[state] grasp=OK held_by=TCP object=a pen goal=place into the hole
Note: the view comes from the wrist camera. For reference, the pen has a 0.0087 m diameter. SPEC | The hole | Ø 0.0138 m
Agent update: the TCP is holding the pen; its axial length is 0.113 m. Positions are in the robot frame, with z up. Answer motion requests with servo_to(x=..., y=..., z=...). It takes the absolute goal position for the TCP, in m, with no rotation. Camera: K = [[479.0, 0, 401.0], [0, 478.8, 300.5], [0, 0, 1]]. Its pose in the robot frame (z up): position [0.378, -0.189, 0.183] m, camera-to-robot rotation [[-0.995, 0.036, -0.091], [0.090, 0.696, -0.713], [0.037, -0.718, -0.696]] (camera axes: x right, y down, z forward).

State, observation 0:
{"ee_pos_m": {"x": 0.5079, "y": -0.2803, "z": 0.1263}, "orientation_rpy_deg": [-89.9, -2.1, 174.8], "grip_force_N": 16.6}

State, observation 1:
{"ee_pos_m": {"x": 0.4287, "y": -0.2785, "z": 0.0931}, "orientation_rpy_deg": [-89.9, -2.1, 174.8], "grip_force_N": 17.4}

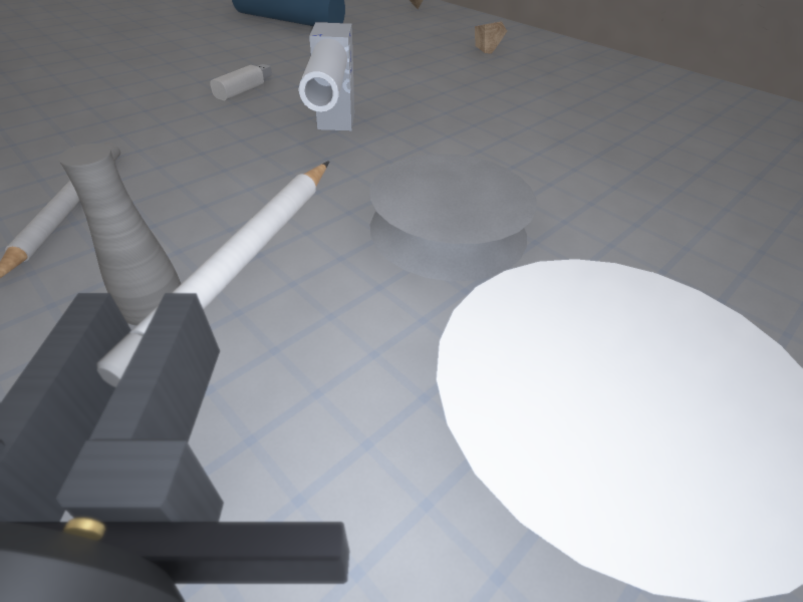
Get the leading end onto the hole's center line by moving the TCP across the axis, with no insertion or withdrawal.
servo_to(x=0.4410, y=-0.2796, z=0.0932)
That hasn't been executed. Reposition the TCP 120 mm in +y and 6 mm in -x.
servo_to(x=0.4227, y=-0.1585, z=0.0931)
